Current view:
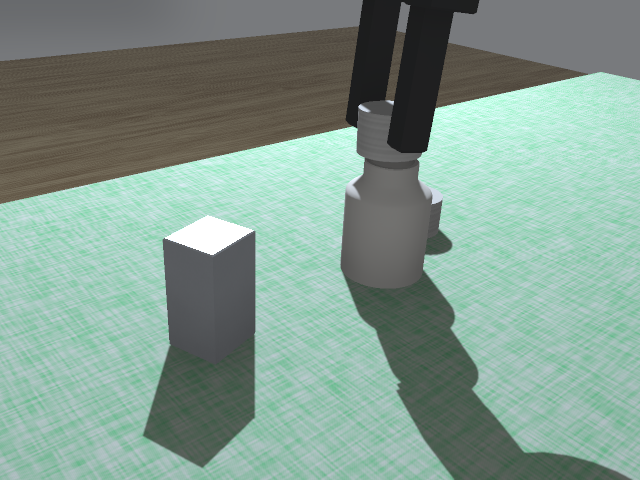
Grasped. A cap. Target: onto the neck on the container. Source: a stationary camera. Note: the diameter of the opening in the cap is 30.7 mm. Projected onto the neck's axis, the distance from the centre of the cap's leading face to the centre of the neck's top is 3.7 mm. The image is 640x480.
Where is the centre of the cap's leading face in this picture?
(388, 152)

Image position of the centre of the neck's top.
(392, 159)

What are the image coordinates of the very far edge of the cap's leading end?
(389, 143)

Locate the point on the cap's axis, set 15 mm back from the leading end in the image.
(390, 124)

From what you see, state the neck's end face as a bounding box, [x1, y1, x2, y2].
[365, 151, 418, 169]

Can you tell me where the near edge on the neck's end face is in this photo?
(391, 169)

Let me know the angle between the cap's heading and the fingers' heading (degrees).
6 deg

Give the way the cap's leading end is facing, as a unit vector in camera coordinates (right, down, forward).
[-0.03, 0.91, 0.41]

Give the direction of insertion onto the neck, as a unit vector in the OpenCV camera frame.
[-0.05, 0.89, 0.45]

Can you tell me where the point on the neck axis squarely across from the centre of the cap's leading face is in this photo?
(392, 153)

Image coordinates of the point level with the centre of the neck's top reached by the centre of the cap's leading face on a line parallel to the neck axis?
(388, 159)

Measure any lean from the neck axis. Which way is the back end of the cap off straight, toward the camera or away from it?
Away from the camera, by 3°.
